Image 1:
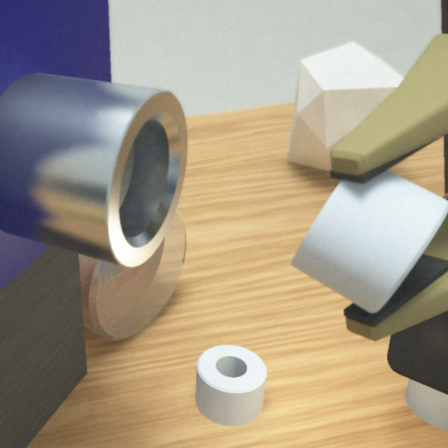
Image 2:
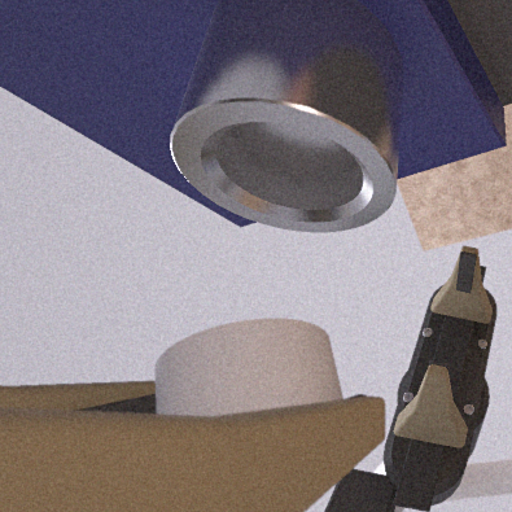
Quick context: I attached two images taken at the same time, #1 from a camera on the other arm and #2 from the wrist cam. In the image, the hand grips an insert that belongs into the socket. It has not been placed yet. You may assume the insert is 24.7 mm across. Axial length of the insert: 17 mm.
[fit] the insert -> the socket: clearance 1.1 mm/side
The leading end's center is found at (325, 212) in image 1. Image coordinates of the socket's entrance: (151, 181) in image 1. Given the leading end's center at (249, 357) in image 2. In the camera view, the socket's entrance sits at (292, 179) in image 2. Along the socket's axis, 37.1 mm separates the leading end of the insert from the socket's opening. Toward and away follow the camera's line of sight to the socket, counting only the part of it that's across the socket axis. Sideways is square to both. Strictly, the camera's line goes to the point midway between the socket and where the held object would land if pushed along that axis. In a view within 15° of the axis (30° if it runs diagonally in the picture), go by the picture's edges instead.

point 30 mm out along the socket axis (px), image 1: (287, 209)
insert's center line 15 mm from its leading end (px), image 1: (399, 253)
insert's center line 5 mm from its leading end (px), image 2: (254, 386)
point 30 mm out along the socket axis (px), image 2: (265, 319)
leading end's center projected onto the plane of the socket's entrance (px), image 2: (285, 176)
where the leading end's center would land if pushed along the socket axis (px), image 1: (154, 177)

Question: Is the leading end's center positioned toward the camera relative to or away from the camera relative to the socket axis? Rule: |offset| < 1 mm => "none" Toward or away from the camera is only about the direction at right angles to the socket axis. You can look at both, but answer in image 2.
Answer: none

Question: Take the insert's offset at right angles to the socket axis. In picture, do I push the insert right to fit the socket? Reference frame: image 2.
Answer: Yes

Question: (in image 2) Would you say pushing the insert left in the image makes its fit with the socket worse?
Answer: Yes

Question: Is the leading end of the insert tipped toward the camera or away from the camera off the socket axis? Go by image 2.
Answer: away

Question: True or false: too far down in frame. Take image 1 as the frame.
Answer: False

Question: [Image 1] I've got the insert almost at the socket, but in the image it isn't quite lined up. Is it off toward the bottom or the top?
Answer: top

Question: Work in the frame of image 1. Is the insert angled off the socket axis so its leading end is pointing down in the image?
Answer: no

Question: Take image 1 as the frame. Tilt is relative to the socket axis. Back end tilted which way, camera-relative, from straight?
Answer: Away from the camera.

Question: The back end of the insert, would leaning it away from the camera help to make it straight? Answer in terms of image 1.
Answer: No
